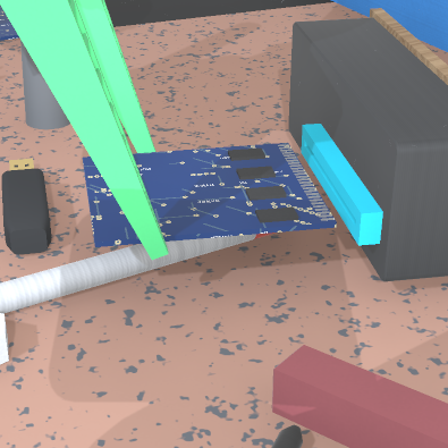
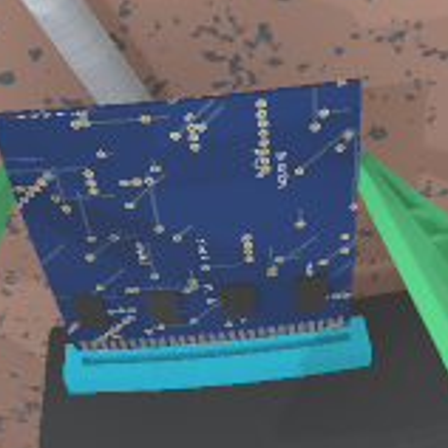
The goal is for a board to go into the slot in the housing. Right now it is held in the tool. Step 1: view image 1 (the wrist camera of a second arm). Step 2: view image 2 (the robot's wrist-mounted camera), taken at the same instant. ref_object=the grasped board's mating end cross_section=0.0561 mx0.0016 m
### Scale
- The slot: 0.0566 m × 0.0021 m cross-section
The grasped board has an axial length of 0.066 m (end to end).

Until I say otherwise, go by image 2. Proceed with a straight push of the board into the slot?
Yes. It's lined up and straight, so push it straight in.
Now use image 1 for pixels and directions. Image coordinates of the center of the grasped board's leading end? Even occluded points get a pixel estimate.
[310, 181]
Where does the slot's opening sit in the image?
[328, 180]
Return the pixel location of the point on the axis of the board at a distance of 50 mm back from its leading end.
[142, 194]
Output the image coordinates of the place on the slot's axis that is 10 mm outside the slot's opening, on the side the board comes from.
[295, 182]
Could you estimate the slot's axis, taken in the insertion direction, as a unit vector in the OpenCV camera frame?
[0.99, -0.09, 0.13]
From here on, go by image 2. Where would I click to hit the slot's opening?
[215, 353]
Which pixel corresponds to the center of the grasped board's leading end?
[212, 340]
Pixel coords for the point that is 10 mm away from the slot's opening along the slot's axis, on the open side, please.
[211, 328]
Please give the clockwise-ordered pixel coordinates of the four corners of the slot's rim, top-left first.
[83, 356], [347, 332], [349, 340], [83, 364]
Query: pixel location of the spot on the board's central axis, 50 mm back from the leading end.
[183, 175]
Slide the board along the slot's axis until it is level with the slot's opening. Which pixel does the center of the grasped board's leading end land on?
[214, 353]
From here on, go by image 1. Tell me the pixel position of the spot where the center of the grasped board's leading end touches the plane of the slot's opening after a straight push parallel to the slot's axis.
[328, 180]
